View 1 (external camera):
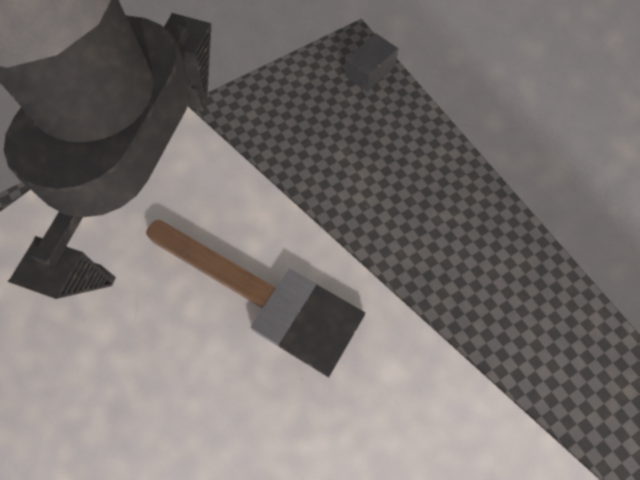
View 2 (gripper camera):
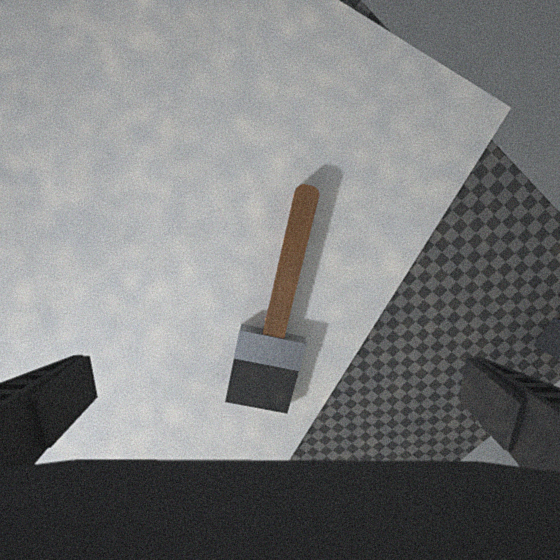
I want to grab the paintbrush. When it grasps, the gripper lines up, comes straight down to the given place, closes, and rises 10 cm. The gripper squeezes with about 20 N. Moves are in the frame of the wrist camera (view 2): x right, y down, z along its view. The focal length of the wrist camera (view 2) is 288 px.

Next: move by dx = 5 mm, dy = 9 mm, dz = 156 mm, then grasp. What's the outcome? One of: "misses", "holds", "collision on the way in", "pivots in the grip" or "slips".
holds

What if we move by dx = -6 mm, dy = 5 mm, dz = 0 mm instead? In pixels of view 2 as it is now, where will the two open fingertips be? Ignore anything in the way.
(73, 393) and (439, 395)
